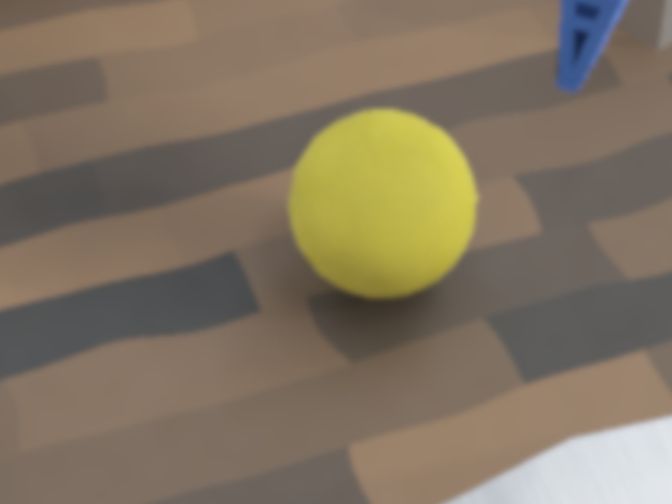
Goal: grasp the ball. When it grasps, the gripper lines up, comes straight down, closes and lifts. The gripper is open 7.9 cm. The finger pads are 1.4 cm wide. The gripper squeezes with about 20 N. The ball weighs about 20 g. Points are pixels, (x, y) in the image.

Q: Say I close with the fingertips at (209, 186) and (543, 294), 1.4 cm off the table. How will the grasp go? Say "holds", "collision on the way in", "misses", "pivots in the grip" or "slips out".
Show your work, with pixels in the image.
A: Way in: clear.
The fingers overlap it by 2.6 cm from their tips.
Width at the pads: 3.9 cm
Once gripped, the pads press on it head-on.
Weight: about 20 g
Center of mass: (382, 204), 0.5 cm horizontally from the middle of where it's gripped
The pads can hold that.
Answer: holds
